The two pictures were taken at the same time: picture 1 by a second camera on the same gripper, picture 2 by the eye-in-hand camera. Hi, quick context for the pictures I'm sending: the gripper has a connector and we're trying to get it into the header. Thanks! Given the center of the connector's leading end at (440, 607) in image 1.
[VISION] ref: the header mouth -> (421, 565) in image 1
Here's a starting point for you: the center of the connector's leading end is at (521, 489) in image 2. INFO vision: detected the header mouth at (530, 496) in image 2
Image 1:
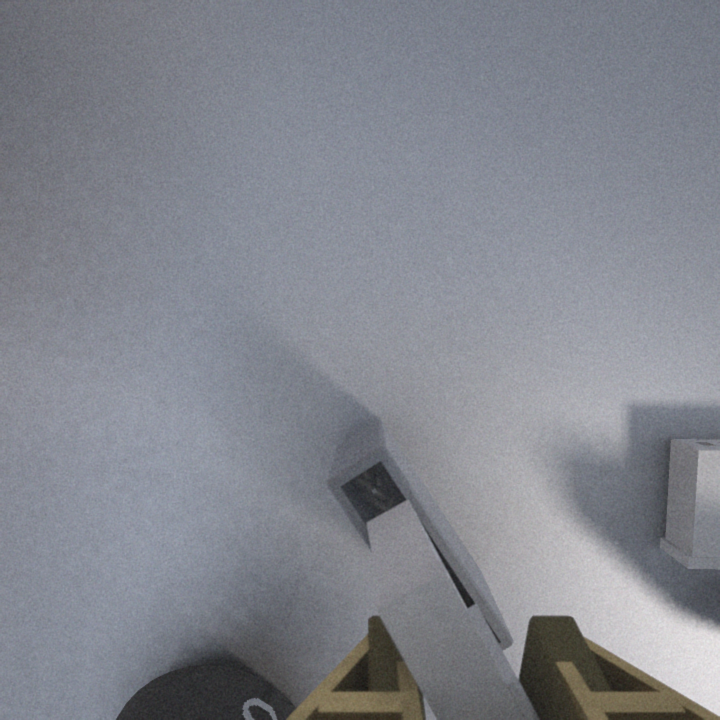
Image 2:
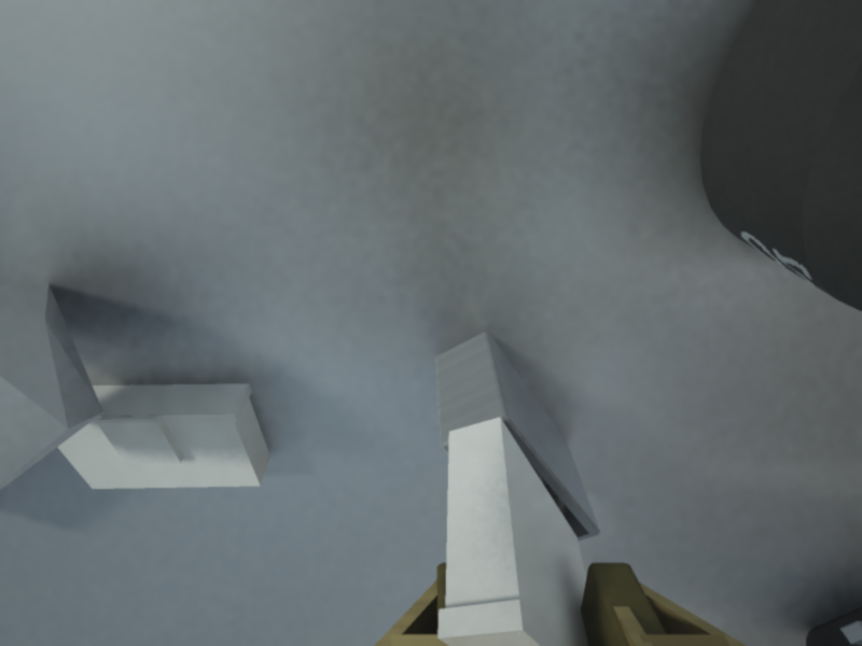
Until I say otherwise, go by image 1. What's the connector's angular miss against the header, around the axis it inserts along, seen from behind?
5 degrees clockwise
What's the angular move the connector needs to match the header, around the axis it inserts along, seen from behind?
5 degrees counterclockwise
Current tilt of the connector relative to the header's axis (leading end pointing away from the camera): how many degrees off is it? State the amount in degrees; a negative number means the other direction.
1
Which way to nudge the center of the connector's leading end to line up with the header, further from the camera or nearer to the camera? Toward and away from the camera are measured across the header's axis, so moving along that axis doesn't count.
Nearer
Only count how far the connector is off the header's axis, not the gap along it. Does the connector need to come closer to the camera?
Yes.
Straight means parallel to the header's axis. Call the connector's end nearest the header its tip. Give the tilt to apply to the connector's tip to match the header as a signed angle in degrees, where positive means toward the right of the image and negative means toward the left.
+5°
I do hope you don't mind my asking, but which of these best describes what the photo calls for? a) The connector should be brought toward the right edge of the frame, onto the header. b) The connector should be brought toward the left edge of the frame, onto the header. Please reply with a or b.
b
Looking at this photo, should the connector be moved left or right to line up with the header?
It should be moved left.
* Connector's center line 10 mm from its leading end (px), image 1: (460, 658)
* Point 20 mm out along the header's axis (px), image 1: (445, 674)
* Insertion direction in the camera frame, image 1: [0.02, -0.07, 1.00]
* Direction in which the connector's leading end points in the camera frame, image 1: [-0.06, -0.03, 1.00]
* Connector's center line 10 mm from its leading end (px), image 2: (531, 566)
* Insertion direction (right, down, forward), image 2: [-0.02, -0.58, 0.82]
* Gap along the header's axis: 2 mm
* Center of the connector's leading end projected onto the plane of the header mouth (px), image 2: (518, 476)
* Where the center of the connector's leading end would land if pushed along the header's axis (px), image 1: (437, 598)
